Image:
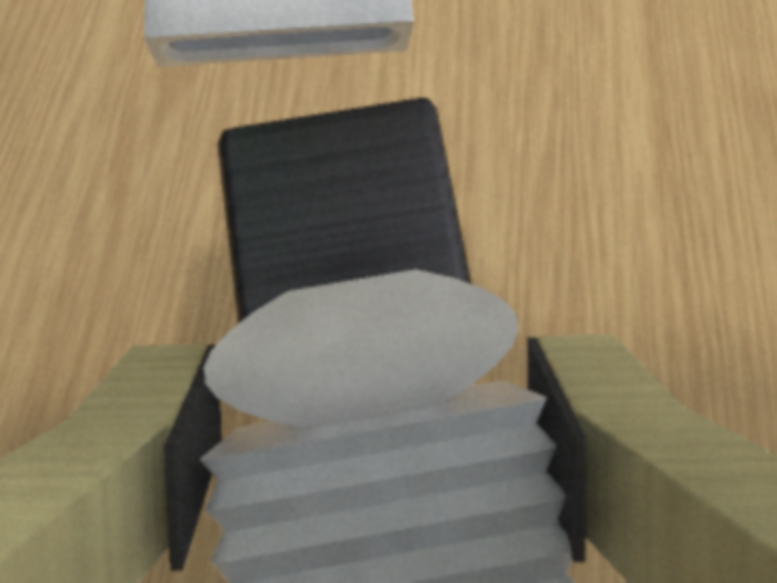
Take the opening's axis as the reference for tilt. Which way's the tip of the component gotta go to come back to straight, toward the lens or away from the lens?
Away
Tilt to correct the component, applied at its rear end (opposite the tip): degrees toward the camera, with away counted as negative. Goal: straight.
4°
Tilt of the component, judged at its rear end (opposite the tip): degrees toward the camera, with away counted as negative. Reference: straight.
-4°
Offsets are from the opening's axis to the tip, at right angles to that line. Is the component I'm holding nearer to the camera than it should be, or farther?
It's farther than it should be.
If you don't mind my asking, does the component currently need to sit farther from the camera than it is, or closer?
closer
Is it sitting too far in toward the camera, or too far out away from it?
Too far out away from it
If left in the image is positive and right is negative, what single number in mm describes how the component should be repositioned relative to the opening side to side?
+5.3 mm
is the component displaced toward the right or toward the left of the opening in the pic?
toward the right
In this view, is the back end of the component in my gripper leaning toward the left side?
No
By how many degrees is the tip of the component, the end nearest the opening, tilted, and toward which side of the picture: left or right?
4° to the left
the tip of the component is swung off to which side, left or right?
left
